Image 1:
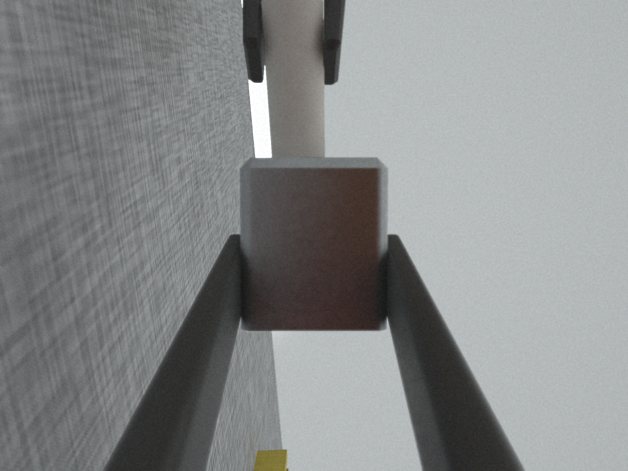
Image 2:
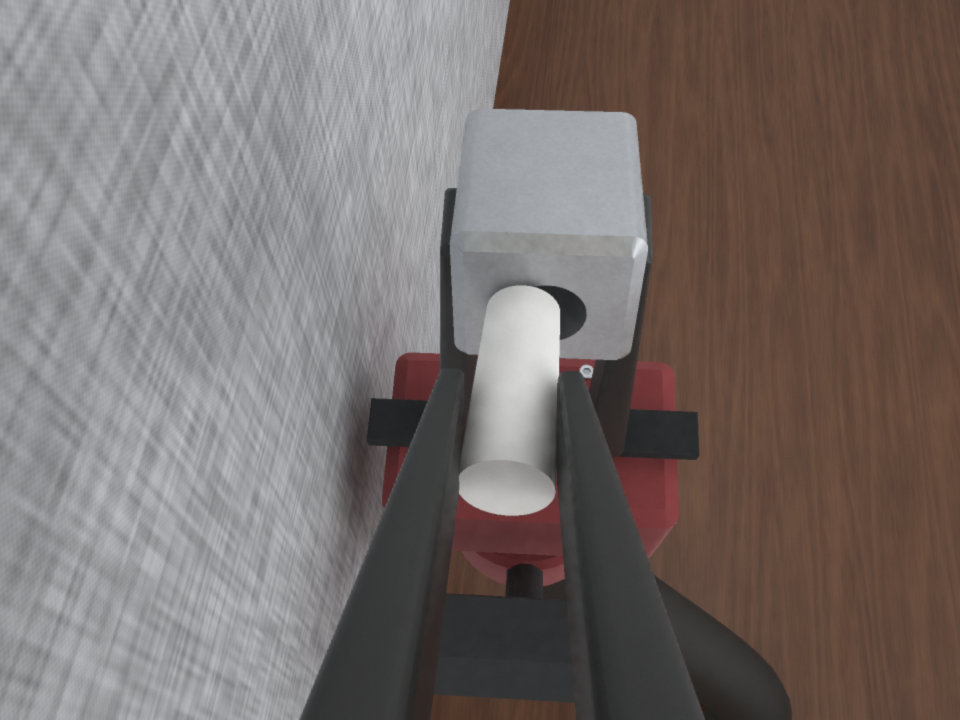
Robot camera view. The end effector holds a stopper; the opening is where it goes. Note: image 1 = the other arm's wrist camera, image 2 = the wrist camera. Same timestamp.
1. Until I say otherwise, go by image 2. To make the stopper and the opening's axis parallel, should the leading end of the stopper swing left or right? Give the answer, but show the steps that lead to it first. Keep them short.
Leading end at [523, 312]
30 mm back along its center line: [508, 456]
If it were straight, that would be at [517, 456]
The difference has a component of 8.1 px left
At about 6.76 px/mm, that's 8.1 / 6.76 = 1.2 mm
Its back end leans asin(1.2 / 30) = 2° that way, so its leading end points right
=> Left
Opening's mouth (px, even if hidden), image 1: [315, 160]
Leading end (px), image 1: [298, 158]
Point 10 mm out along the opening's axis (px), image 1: [315, 117]
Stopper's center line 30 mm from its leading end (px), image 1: [293, 28]
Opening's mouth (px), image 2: [546, 314]
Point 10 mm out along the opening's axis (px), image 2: [545, 358]
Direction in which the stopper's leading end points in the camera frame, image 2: [0.10, -0.75, 0.66]
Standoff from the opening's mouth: 0.4 mm
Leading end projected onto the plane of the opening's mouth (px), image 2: [523, 310]
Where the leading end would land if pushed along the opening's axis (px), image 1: [298, 160]
